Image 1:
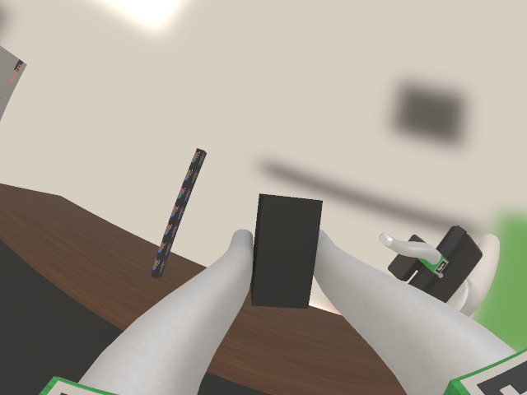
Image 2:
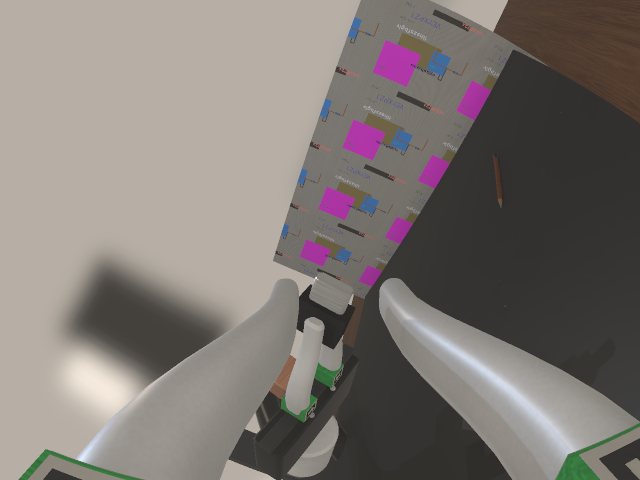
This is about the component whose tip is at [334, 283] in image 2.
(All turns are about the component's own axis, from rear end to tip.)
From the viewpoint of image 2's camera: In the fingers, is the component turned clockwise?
no
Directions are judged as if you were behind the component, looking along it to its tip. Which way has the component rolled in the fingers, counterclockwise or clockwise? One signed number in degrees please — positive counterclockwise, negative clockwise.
-6
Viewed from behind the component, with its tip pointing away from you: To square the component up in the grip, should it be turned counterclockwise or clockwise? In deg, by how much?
counterclockwise, 6 degrees
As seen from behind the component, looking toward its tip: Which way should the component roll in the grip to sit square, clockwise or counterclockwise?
counterclockwise
